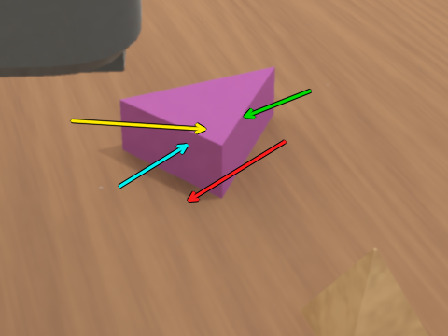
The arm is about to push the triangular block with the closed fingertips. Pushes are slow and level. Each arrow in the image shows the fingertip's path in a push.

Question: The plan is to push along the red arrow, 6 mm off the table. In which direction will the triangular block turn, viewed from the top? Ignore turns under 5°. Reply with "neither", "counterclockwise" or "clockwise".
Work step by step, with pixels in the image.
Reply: The push goes from (284, 141) to (189, 200).
In the image, it goes mostly left.
The center of mass is at (207, 127). Projected to the push's height, it's at (207, 140).
The push's line passes below the center of mass.
Pushing left, below the center of mass, turns it clockwise.
Answer: clockwise
